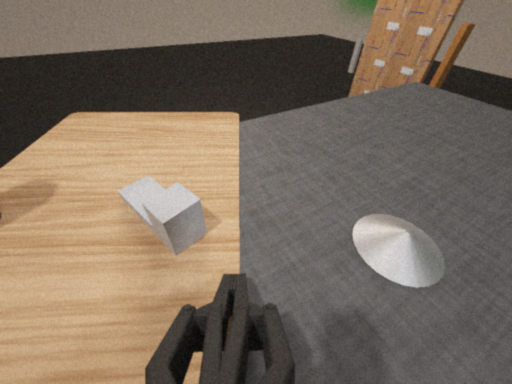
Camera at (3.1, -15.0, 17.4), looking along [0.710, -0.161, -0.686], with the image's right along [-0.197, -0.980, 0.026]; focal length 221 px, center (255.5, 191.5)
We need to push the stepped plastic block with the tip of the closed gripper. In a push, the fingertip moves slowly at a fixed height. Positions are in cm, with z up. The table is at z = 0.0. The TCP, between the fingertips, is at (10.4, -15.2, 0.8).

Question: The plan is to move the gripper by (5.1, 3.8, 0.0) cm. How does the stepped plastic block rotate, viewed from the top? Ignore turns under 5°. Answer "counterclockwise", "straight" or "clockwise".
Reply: straight

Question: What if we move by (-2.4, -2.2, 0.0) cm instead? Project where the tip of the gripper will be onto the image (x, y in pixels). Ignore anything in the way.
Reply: (270, 313)

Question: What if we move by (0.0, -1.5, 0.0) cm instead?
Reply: (254, 282)

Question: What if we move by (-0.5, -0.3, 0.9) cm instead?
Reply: (239, 286)
